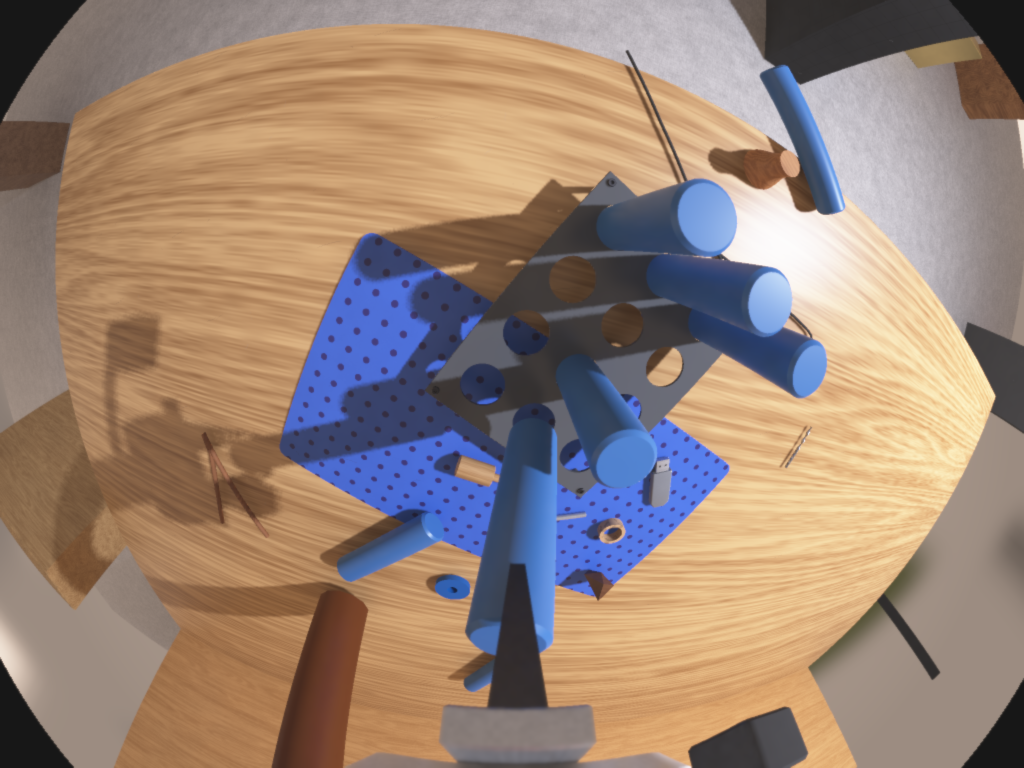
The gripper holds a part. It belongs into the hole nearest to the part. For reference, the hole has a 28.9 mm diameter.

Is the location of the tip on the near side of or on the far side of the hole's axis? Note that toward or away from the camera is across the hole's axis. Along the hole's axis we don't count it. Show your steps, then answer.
Tip at (532, 437), hole at (533, 422)
Gap along the axis ≈ 30.3 mm
Pushed straight in, it lands at (529, 415)
Its miss has a component of 8.5 px to the near side
Scale that way ≈ 1.34 px/mm
Offset = 8.5 / 1.34 = 6.3 mm
Answer: near side
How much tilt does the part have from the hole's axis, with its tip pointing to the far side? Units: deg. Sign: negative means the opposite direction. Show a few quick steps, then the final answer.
Tip at (532, 437)
50 mm back along its center line: (526, 492)
If it were straight, that would be at (541, 489)
The difference has a component of 0.9 px to the far side
At about 1.65 px/mm, that's 0.9 / 1.65 = 0.5 mm
Its back end leans asin(0.5 / 50) = 1° that way, so its tip points to the near side
Answer: -1
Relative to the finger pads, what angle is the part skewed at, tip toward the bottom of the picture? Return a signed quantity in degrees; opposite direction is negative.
-2
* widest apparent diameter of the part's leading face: 41 px
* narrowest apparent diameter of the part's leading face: 35 px
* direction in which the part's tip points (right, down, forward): [0.09, -0.41, 0.91]
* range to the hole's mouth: 24.3 cm
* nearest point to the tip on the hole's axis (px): (538, 446)
